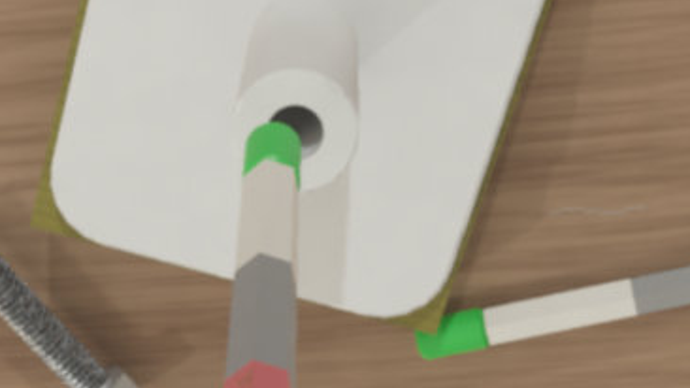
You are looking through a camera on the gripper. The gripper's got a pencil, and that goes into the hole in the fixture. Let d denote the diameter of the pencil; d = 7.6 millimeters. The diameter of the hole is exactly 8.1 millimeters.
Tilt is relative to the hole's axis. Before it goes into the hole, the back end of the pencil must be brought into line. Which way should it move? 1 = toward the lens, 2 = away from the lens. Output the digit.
1

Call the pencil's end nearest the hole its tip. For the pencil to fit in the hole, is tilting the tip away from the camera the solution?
Yes

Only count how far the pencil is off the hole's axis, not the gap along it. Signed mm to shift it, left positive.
-2.8 mm

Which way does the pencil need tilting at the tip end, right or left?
Right

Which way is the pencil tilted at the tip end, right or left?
Left
